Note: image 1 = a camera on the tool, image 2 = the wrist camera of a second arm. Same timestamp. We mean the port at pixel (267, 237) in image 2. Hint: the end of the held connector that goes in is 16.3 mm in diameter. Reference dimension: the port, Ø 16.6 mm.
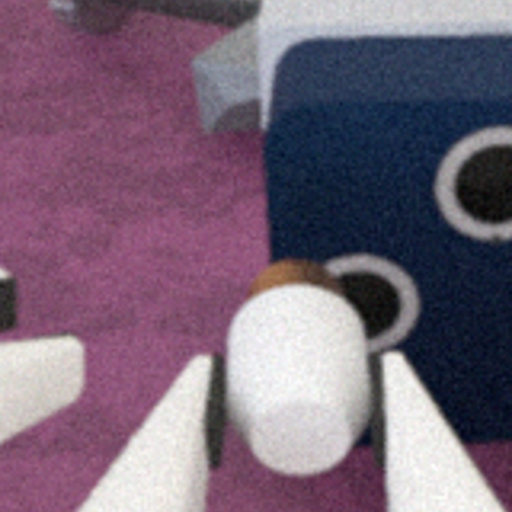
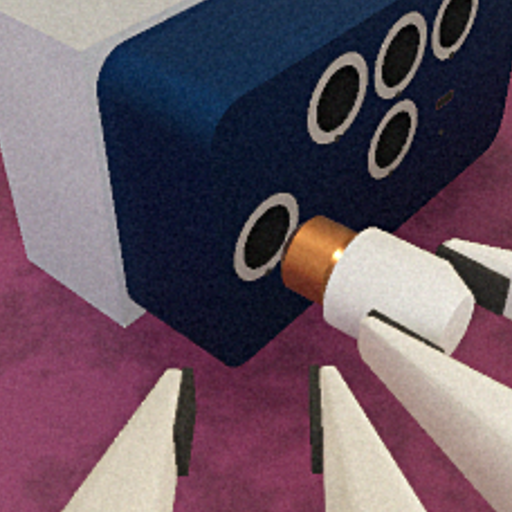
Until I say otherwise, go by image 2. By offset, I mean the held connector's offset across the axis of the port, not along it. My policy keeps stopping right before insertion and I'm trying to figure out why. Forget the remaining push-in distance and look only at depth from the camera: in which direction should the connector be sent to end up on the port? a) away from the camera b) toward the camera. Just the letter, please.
a
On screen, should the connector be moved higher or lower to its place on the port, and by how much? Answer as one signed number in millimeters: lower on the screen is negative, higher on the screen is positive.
-1.3 mm
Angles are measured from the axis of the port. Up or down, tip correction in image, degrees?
Up 2°
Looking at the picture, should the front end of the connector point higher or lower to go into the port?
higher
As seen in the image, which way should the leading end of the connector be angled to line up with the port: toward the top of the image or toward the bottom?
top
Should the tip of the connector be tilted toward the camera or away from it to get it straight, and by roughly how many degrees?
Away from the camera, 2°
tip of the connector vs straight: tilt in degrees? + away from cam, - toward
-2°
